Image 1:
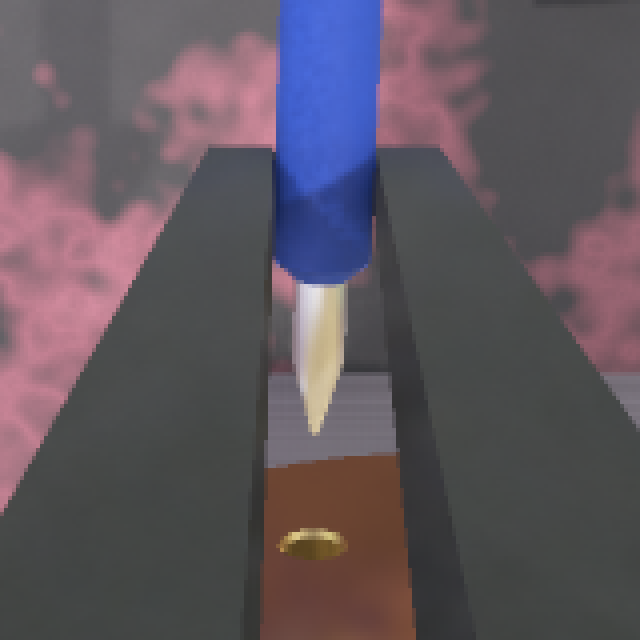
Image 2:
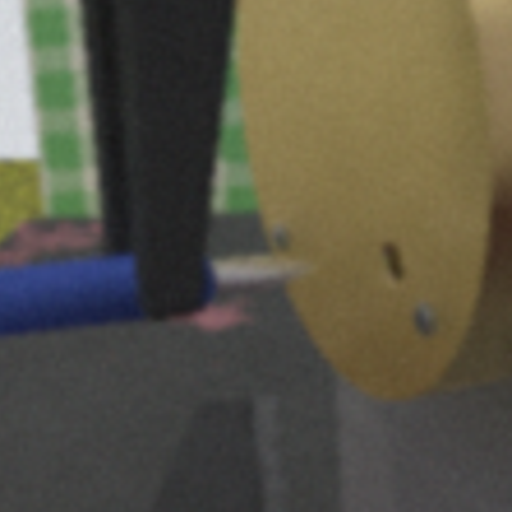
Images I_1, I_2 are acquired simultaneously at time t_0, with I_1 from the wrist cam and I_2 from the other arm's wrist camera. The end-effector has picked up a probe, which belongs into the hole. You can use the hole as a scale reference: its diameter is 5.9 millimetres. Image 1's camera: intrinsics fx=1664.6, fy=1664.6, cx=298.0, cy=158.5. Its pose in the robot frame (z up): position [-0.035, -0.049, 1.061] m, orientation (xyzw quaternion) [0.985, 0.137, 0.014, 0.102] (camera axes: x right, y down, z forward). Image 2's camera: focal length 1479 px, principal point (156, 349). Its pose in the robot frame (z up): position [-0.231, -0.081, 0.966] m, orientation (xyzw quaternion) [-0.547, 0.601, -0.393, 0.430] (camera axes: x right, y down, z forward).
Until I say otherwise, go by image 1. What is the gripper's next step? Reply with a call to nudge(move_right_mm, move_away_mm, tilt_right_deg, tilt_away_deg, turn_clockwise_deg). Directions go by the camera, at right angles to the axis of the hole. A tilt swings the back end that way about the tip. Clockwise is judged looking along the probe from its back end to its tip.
nudge(-0.1, 1.6, -2, 3, 0)
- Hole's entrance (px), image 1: (313, 544)
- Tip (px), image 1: (314, 432)
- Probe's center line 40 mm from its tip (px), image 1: (329, 36)
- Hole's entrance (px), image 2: (392, 264)
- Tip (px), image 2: (314, 267)
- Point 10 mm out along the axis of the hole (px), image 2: (332, 275)
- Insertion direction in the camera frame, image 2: [0.95, -0.18, 0.26]
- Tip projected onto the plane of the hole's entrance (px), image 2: (391, 253)
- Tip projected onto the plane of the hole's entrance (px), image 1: (314, 551)
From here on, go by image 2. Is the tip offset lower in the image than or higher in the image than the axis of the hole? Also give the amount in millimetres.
Higher, 1.6 mm
